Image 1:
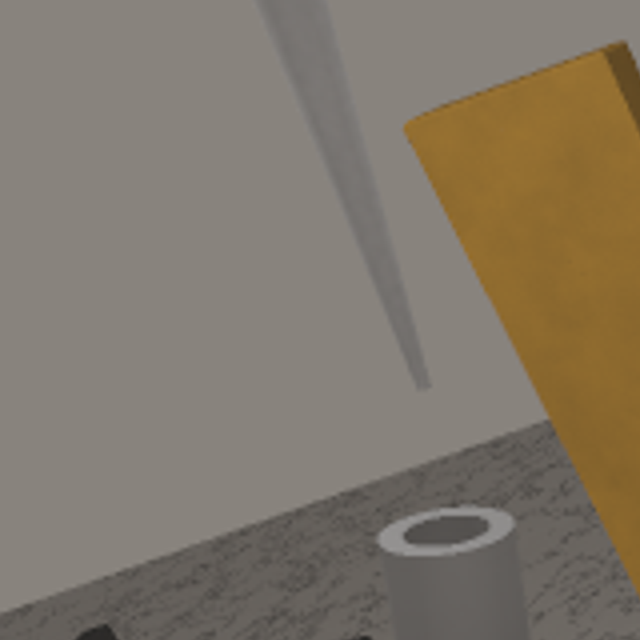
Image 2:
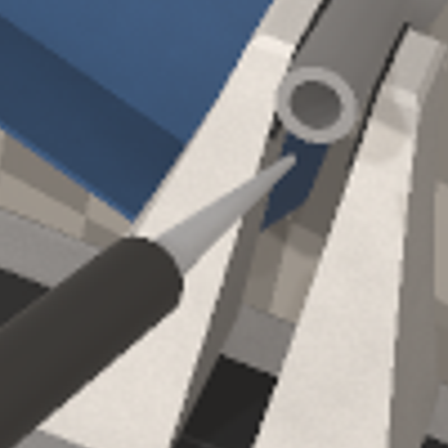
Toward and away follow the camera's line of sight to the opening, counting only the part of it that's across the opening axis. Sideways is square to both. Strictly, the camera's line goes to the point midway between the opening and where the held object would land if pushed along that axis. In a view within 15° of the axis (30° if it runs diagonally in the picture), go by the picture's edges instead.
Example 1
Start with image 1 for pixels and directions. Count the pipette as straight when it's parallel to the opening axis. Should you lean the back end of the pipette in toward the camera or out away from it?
toward
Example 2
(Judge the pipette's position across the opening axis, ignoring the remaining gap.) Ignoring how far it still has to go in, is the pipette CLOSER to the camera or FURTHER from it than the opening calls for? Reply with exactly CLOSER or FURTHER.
CLOSER
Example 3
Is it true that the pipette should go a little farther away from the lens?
Yes
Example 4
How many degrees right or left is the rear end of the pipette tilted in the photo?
9° left.
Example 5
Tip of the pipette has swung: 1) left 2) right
2
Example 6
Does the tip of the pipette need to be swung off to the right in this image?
No.
